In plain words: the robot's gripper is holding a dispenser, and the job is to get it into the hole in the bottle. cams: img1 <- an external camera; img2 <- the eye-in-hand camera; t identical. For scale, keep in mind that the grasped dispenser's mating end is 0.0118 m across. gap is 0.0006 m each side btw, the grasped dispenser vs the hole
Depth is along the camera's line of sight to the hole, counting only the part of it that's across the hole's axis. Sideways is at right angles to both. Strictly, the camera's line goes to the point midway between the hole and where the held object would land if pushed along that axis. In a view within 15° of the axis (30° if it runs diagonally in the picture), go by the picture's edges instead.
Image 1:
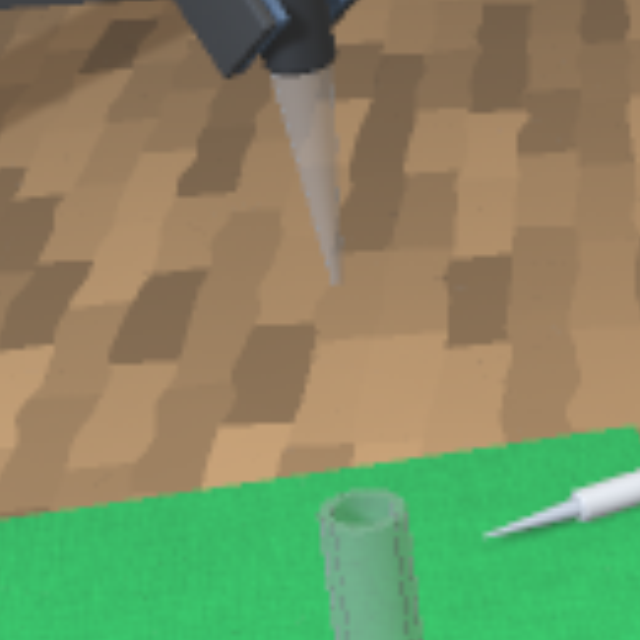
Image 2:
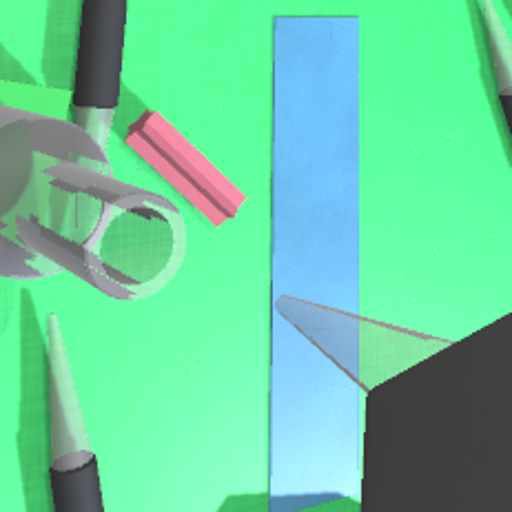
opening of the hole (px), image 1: x=362, y=509
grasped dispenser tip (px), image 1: x=337, y=281
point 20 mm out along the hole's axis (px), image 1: x=351, y=422
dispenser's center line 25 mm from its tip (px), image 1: x=316, y=161
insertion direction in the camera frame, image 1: [0.07, 0.87, 0.48]
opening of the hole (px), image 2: x=137, y=245
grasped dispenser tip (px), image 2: x=282, y=303
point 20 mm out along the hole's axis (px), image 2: x=182, y=267
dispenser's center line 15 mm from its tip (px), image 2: x=337, y=334
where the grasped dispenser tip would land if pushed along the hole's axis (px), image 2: x=145, y=240
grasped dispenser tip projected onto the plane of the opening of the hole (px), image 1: x=366, y=512
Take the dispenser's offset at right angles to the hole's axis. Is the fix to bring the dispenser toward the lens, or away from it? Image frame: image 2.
Toward the lens, 0.9 mm.
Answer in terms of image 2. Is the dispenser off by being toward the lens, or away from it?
Away from the lens, 0.9 mm.
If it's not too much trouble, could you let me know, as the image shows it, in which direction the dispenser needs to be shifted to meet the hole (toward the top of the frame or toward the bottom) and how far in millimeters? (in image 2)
Toward the bottom of the frame, 1.3 mm
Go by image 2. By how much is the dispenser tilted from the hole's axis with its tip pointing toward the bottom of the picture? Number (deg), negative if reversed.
-2
